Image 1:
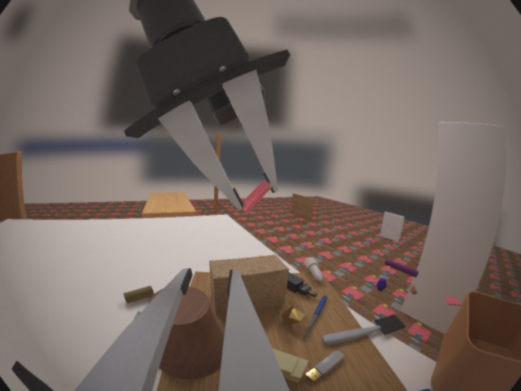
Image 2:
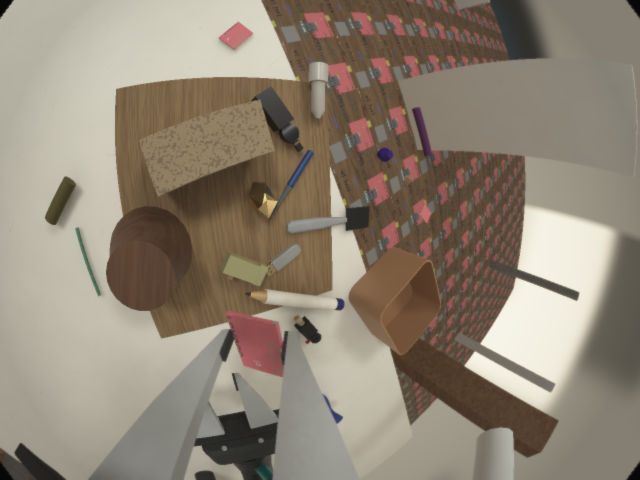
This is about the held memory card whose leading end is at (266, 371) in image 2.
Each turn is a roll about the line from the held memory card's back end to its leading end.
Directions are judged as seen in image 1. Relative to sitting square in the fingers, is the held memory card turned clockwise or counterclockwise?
Counterclockwise

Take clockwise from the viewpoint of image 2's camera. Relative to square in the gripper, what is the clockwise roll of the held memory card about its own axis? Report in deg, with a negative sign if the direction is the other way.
+20

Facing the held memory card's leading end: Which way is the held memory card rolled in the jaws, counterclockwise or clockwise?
Counterclockwise

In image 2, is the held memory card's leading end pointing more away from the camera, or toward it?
Away
